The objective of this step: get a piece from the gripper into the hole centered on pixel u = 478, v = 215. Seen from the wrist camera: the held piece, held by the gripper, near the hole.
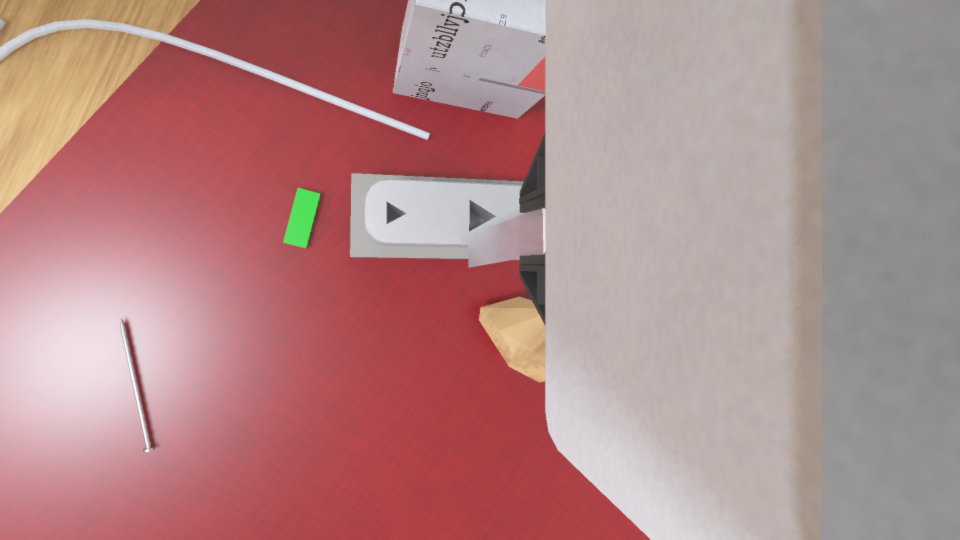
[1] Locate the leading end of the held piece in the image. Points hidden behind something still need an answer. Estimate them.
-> (476, 252)

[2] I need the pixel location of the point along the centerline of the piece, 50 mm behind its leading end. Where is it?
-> (518, 240)

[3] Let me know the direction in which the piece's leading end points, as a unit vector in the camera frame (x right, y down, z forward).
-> [-0.26, 0.05, 0.96]

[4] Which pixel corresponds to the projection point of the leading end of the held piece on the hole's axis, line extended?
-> (481, 215)

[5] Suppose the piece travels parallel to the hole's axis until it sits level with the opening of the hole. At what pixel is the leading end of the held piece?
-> (474, 252)

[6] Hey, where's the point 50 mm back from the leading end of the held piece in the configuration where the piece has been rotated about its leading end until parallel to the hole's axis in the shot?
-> (512, 249)

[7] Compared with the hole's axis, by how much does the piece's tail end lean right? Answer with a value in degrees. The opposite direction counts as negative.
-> +2

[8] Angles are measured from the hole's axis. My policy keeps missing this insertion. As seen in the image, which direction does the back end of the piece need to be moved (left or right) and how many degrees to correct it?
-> Left, 2 degrees

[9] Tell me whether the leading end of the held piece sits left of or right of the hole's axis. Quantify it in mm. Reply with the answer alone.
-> Left, 1.7 mm

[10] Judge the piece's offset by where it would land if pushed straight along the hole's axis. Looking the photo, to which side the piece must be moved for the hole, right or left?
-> Right

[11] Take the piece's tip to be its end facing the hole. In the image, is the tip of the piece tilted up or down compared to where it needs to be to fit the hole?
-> down

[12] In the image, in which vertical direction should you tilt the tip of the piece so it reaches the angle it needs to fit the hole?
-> Up

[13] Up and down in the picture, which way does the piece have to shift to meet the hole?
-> Up

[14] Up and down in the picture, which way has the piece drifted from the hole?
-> Down
